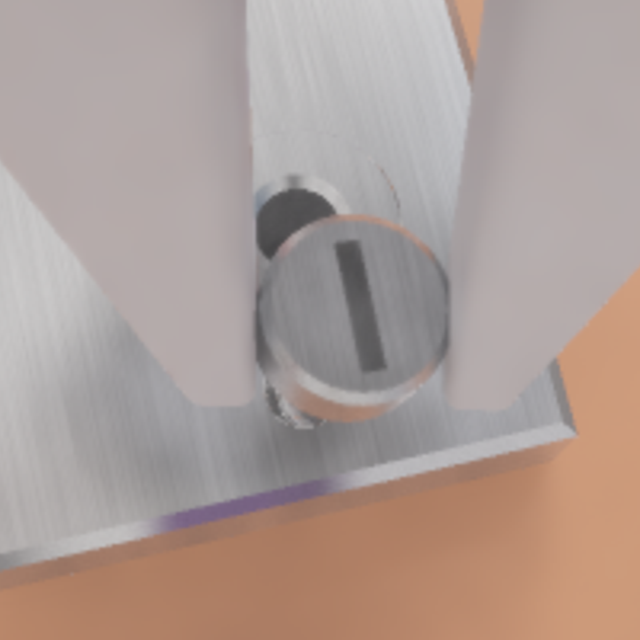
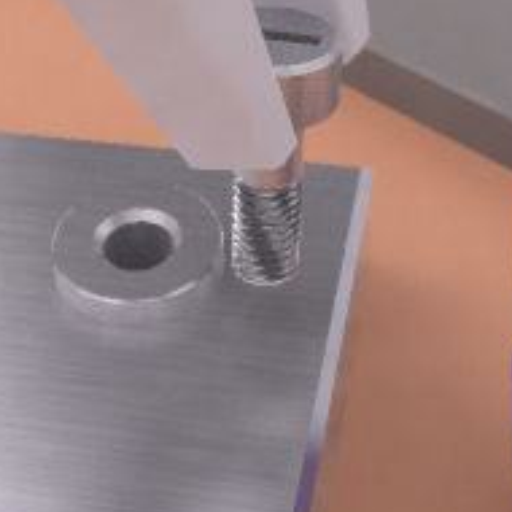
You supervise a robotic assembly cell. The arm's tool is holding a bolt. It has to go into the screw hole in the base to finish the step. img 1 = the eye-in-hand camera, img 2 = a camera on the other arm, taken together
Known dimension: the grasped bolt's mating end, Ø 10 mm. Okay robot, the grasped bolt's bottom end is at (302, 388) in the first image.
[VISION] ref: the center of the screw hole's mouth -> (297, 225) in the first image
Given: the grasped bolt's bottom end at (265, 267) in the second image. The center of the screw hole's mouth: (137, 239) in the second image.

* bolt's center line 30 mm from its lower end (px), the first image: (345, 327)
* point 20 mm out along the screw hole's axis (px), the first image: (295, 170)
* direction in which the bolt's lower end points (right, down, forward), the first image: [-0.15, 0.15, 0.98]
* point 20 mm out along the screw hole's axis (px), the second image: (126, 137)
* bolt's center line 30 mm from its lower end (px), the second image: (270, 90)
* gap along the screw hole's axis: 1.3 mm
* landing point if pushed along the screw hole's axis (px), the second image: (265, 273)
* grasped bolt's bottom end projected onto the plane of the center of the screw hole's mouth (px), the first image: (302, 391)

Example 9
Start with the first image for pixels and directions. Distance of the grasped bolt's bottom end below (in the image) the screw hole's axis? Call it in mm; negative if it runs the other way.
+20.9

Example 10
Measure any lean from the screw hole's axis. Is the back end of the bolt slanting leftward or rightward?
It slants rightward.
